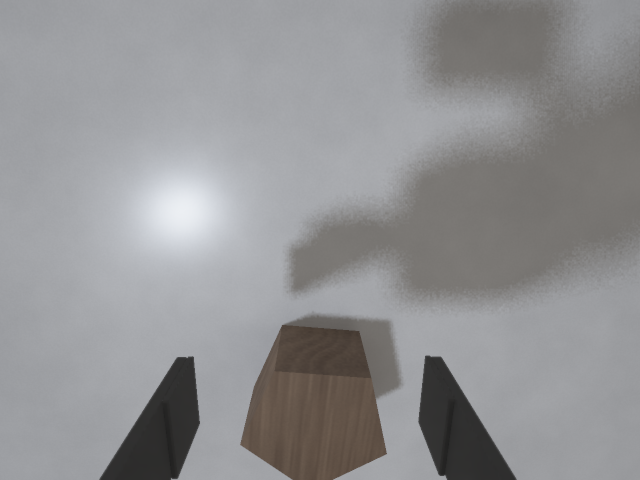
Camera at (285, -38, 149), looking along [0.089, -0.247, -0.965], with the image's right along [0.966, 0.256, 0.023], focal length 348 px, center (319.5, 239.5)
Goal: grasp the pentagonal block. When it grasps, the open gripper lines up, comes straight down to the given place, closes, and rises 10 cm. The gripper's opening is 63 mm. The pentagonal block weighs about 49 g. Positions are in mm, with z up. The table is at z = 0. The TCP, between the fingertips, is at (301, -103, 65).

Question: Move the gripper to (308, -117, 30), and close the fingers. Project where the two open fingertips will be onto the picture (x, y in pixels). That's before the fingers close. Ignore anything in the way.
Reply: (238, 362) and (399, 362)

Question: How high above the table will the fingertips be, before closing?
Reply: 30 mm

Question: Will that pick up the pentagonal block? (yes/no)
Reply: yes

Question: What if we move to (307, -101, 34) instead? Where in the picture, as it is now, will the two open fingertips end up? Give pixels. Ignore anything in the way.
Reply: (241, 333) and (412, 332)

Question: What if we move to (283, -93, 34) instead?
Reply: (180, 299) and (357, 299)
